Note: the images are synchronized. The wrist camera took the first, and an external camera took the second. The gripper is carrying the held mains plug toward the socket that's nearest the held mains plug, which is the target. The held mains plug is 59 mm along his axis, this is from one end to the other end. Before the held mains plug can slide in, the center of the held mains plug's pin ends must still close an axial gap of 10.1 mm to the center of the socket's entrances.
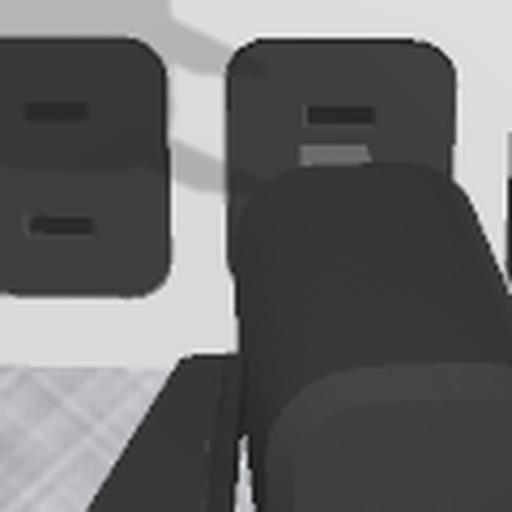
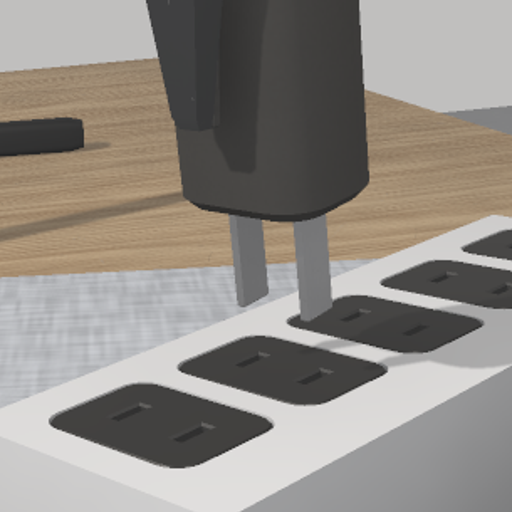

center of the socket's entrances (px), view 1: (339, 174)
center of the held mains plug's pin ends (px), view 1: (331, 211)
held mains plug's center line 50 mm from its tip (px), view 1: (401, 479)
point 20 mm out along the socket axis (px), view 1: (338, 255)
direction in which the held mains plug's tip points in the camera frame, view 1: [-0.11, -0.38, 0.92]
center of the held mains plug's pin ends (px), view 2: (284, 308)
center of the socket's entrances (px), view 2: (280, 367)
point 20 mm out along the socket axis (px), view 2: (280, 250)
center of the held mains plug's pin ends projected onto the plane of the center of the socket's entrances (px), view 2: (284, 366)
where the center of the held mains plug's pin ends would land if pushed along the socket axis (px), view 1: (332, 172)
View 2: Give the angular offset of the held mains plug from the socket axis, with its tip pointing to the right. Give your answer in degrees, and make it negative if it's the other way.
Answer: 4.2
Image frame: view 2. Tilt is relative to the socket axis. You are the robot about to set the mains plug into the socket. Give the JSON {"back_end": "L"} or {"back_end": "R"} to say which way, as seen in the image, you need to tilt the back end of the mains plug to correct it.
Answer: {"back_end": "R"}
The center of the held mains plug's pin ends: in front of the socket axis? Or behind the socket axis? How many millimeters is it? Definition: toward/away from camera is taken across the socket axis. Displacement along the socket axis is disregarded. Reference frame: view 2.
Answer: behind, 0.4 mm
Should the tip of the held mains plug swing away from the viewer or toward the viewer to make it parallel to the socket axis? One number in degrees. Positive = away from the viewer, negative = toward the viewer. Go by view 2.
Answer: -4.9
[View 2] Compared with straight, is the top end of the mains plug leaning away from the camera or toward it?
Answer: Toward
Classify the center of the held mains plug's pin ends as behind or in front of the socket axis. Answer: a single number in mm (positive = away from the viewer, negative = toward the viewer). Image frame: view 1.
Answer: -0.2
